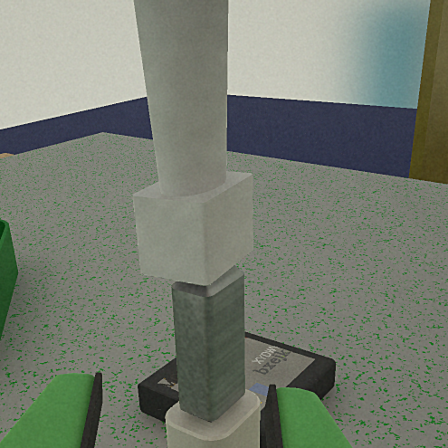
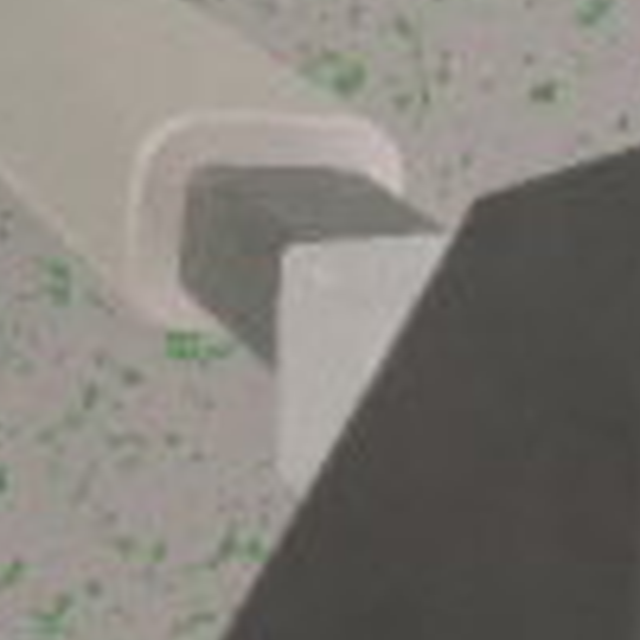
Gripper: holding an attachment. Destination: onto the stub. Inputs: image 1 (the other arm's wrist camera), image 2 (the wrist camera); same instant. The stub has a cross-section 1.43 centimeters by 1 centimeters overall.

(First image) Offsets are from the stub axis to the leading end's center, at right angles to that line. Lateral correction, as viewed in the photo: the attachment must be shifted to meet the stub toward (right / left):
Right
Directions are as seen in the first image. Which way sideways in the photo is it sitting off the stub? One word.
left
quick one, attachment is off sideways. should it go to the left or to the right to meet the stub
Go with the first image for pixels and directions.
to the right
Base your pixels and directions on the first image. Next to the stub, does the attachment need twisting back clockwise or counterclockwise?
clockwise
